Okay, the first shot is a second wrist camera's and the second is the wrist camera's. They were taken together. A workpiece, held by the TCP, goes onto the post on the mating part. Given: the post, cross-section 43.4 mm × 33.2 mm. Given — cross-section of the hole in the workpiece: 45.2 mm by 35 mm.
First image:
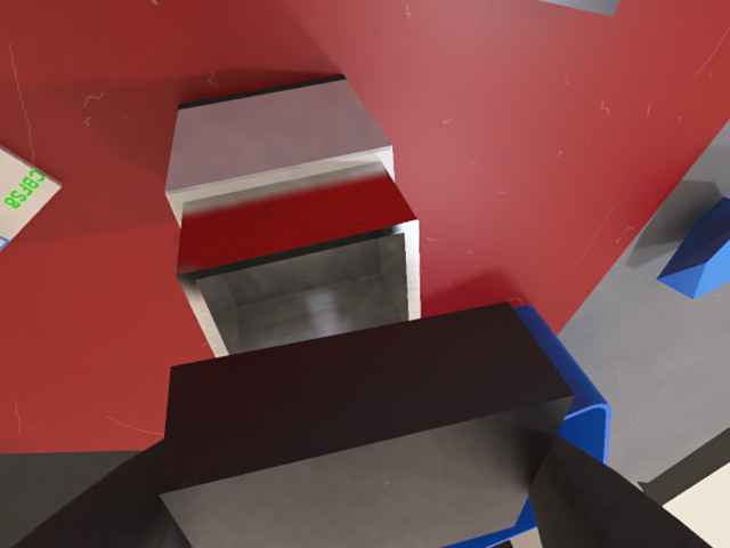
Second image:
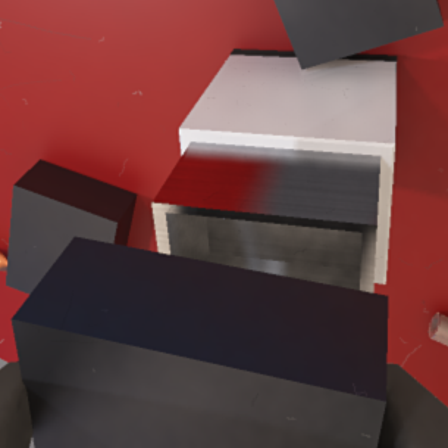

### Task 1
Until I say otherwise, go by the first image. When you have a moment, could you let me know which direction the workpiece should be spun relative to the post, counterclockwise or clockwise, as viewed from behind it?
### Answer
Counterclockwise
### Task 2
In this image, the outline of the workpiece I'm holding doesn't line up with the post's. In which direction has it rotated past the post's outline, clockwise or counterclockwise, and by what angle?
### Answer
Clockwise, 4.9°.
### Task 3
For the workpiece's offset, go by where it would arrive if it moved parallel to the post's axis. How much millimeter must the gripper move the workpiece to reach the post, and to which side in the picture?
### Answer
2 mm to the left
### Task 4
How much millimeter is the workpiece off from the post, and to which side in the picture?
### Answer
2 mm to the right
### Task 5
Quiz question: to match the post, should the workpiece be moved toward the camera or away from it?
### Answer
Toward it
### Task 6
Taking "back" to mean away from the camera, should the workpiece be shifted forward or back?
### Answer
forward
